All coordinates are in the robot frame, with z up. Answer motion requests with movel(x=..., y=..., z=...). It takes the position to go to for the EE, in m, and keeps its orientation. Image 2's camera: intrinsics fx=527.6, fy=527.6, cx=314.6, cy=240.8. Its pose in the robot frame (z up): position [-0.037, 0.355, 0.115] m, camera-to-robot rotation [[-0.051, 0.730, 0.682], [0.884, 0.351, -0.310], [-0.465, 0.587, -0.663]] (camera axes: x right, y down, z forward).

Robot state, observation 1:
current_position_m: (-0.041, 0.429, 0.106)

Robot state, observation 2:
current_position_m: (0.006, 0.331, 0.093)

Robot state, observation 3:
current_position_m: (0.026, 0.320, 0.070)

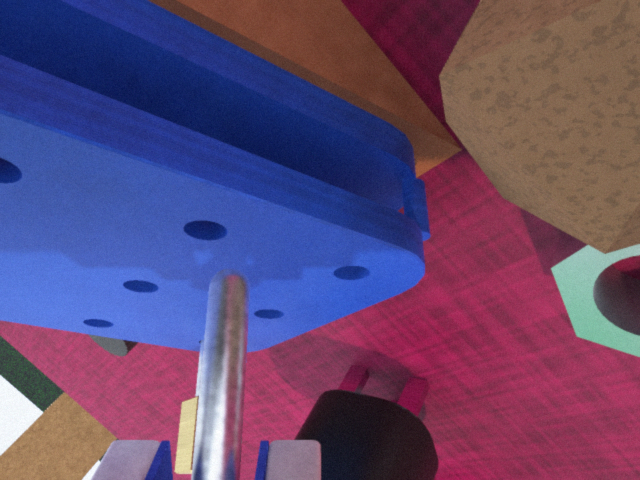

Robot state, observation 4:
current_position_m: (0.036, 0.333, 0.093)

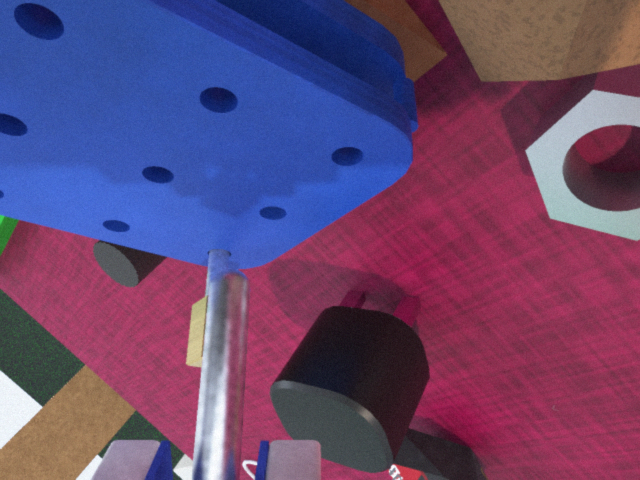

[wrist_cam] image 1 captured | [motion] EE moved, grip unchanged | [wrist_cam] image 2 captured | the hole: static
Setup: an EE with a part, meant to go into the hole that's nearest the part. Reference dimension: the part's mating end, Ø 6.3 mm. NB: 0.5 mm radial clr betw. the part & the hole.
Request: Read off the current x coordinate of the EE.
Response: 0.036
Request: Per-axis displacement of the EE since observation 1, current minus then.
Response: (0.077, -0.096, -0.013)
